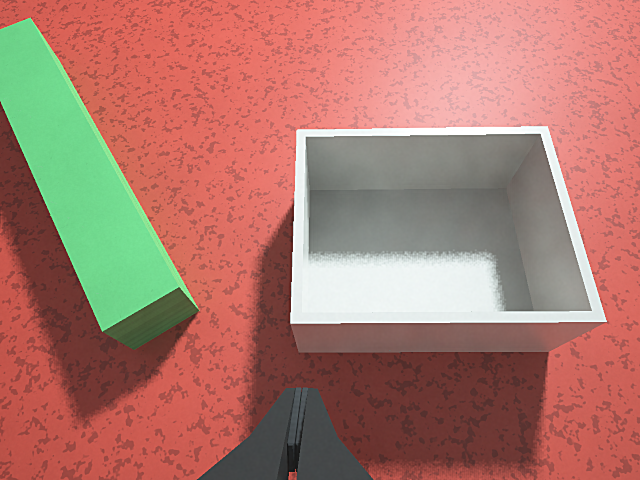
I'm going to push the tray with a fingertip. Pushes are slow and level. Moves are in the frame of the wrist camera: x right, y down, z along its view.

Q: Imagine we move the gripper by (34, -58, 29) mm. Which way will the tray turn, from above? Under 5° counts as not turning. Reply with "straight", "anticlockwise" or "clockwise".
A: clockwise
